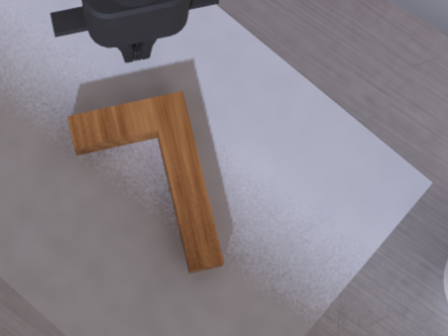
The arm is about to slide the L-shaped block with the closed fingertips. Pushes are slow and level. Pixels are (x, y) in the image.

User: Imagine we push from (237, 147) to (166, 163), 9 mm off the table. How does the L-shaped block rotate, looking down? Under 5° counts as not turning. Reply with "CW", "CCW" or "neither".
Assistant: neither
